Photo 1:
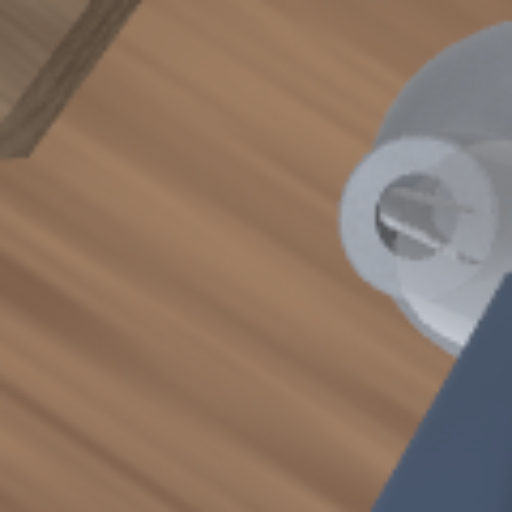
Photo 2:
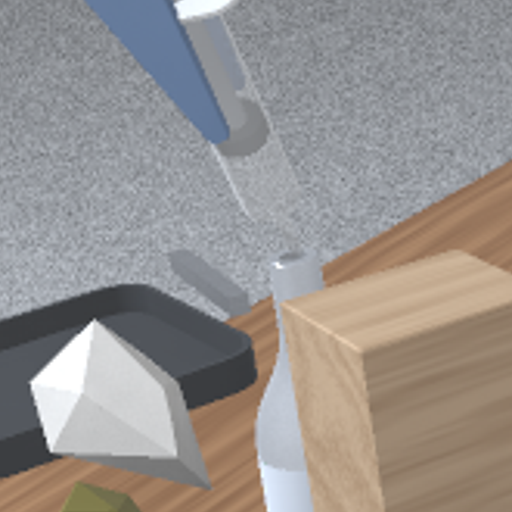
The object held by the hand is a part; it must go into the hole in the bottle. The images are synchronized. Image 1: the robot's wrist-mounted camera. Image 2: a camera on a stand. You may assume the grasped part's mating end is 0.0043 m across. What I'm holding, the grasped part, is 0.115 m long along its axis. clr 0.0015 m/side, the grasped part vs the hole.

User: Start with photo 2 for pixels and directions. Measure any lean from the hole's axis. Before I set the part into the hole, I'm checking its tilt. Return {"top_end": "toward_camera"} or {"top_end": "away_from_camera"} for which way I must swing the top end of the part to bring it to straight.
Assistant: {"top_end": "away_from_camera"}
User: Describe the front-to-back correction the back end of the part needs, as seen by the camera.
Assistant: Leaning away from the camera
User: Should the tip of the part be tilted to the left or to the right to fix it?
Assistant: The tip should be tilted to the left.
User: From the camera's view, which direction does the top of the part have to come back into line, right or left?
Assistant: Right
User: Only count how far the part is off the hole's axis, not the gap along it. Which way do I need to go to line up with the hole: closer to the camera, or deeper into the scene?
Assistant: Closer to the camera.
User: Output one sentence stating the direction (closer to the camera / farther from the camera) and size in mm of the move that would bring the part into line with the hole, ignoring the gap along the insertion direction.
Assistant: Move it 1.2 mm closer to the camera.
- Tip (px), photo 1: (397, 207)
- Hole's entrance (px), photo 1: (416, 216)
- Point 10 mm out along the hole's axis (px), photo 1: (386, 221)
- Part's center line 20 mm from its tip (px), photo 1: (477, 237)
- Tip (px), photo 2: (296, 250)
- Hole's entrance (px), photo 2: (293, 256)
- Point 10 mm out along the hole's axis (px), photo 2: (287, 221)
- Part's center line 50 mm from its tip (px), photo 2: (240, 133)
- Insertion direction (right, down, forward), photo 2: [0.11, 0.92, 0.37]
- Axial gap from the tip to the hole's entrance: 0.0011 m
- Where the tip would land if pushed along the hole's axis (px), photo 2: (296, 254)
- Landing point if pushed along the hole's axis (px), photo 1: (401, 207)
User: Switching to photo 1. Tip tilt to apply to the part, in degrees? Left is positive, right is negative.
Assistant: -33°
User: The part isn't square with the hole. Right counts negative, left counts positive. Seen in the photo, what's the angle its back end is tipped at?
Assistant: -33°
